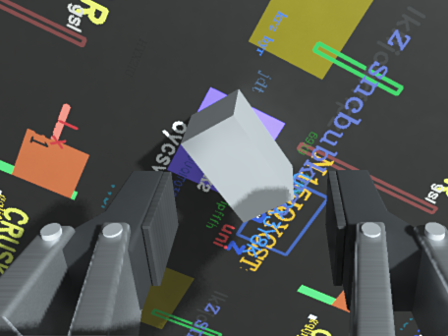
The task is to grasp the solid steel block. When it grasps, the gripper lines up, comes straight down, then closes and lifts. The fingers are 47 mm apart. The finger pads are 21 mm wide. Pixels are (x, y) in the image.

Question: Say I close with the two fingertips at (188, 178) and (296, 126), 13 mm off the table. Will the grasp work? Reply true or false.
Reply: true
